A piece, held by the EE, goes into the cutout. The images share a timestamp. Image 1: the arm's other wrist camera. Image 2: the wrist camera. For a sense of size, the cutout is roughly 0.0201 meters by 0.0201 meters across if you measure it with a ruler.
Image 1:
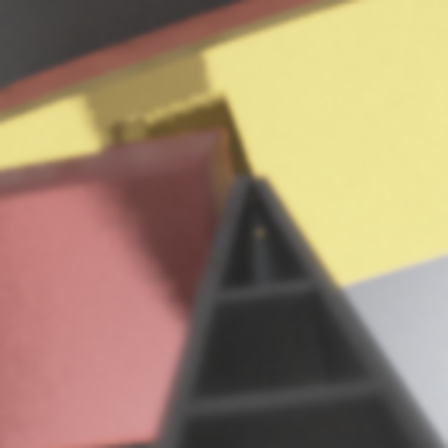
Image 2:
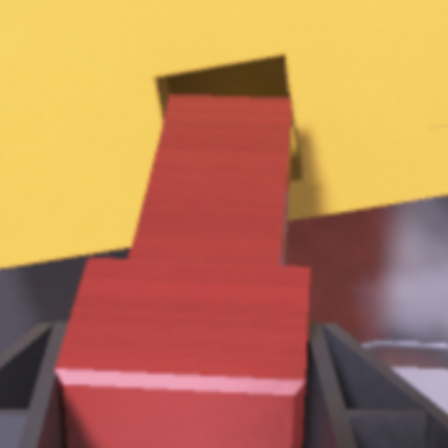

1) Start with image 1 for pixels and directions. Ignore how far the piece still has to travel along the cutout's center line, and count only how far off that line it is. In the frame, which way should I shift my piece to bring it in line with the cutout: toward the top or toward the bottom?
top

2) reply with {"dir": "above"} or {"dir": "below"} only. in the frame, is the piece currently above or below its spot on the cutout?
{"dir": "below"}

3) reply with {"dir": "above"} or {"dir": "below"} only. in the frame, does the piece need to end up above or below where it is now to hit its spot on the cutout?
{"dir": "above"}

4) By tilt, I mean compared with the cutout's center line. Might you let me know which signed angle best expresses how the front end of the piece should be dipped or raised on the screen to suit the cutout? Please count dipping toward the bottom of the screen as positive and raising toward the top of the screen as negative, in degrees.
-6°

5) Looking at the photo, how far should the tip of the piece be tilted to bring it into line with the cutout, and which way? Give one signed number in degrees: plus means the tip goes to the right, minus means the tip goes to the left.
5°

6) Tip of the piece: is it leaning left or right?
Left.

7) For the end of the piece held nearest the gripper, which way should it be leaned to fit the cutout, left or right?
left

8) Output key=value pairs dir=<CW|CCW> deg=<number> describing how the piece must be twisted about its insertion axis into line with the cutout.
dir=CCW deg=10
